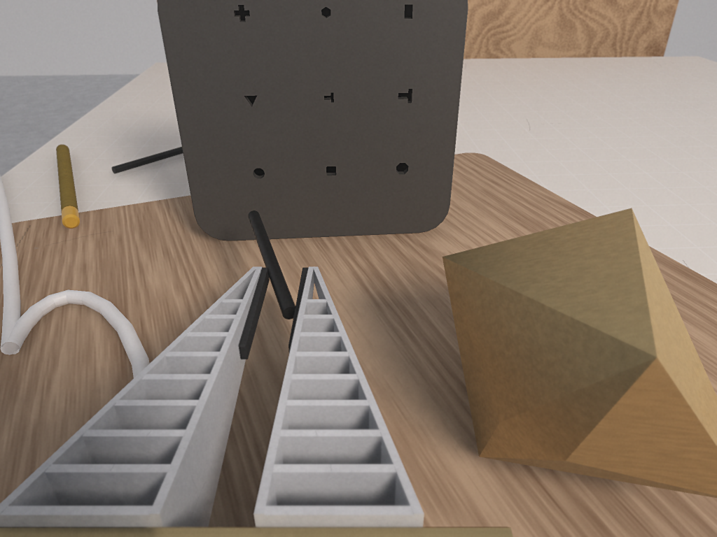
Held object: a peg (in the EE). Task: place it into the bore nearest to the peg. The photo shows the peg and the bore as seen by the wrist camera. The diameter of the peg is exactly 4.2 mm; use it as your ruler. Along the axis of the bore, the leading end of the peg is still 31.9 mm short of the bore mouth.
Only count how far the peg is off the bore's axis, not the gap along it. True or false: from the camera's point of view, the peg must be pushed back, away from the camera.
False
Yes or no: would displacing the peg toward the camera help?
Yes
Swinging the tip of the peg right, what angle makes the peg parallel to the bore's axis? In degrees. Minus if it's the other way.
13
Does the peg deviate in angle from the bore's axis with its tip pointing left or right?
left
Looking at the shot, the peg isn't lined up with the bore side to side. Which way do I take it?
Left
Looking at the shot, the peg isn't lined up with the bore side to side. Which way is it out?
Right
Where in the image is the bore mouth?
(258, 173)
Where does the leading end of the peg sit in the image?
(253, 215)
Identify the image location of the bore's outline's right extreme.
(264, 174)
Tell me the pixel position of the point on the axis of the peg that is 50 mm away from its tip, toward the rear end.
(279, 286)
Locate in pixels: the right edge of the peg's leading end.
(259, 216)
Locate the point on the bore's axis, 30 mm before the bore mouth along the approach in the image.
(252, 203)
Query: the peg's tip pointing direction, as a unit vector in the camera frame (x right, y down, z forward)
[-0.32, -0.50, 0.81]
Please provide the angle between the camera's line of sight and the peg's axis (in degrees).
26°
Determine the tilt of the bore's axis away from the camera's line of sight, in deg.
22°
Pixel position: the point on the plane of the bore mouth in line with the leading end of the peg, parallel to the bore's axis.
(260, 182)
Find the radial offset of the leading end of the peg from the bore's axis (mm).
4.1 mm
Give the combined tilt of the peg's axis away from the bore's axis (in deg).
13°
